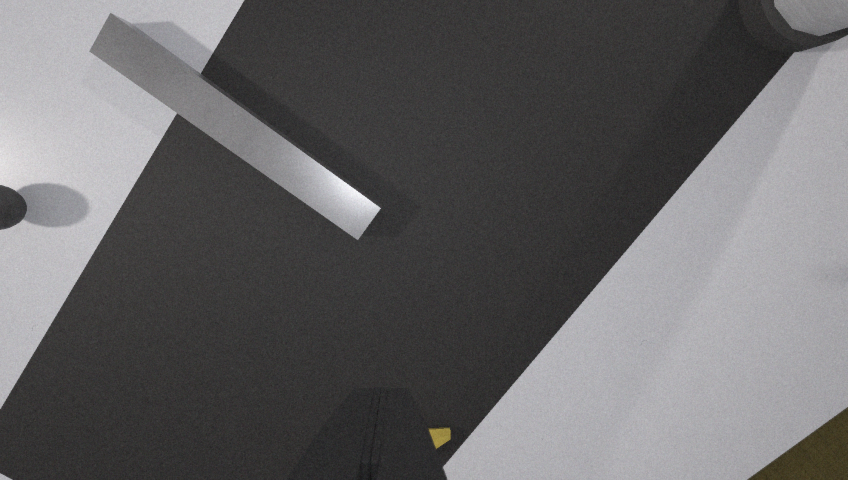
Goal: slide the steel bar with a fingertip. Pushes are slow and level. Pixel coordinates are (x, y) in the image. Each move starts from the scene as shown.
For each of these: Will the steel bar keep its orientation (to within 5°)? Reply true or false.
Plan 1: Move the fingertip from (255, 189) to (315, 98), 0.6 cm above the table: false
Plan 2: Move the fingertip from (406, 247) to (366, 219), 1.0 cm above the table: true
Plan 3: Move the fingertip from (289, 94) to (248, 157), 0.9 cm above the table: false
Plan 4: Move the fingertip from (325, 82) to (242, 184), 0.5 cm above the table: false
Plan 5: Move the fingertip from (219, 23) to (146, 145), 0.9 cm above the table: false
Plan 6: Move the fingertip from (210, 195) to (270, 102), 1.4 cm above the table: false
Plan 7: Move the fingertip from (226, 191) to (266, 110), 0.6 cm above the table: false
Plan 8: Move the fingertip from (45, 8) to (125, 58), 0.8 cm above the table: true
